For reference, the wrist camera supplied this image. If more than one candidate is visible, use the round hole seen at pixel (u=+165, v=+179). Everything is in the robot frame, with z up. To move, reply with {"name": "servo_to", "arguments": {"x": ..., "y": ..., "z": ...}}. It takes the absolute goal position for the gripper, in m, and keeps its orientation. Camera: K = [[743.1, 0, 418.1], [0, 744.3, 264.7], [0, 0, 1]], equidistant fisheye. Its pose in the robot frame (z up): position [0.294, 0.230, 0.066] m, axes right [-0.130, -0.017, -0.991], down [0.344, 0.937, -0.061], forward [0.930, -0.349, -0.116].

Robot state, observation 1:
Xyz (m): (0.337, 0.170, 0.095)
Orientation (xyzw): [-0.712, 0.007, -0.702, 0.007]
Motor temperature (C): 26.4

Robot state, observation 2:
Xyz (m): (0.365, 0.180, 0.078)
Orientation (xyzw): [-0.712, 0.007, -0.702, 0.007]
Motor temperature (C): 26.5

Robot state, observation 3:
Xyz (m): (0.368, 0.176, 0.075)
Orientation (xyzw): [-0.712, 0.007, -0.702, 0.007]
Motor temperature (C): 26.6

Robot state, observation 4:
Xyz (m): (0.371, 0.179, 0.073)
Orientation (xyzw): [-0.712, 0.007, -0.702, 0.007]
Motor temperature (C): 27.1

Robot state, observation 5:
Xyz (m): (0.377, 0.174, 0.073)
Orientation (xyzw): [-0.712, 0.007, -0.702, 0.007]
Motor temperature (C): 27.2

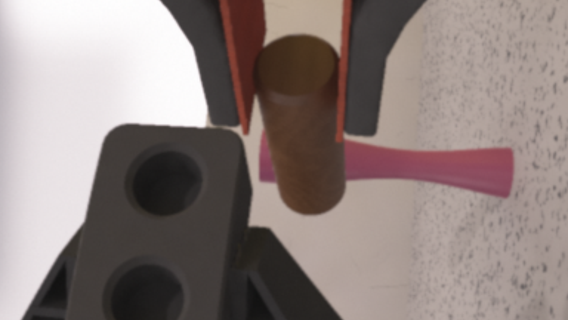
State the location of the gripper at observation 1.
(0.337, 0.170, 0.095)
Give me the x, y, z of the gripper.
(0.377, 0.174, 0.073)
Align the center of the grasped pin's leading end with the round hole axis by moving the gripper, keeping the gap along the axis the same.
{"name": "servo_to", "arguments": {"x": 0.377, "y": 0.172, "z": 0.099}}
